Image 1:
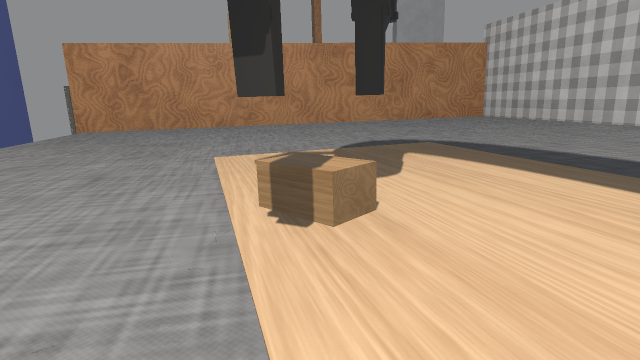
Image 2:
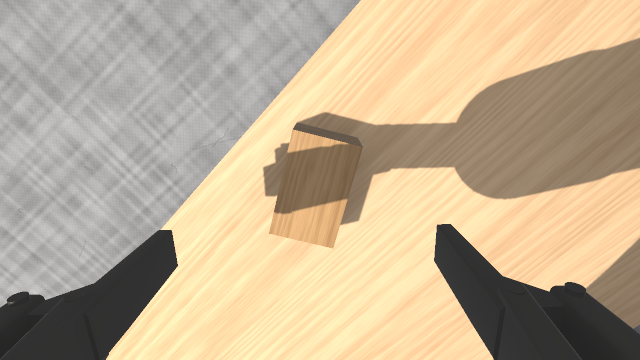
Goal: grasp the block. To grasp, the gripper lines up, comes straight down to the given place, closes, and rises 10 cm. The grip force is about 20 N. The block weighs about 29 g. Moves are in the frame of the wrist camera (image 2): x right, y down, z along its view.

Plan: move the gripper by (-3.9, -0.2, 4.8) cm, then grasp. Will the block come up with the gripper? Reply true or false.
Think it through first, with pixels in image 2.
Open fingertips: (142, 227) and (333, 223)
Their height above the table: 1.3 cm
Way in: a finger hits the block at (334, 218).
Answer: false
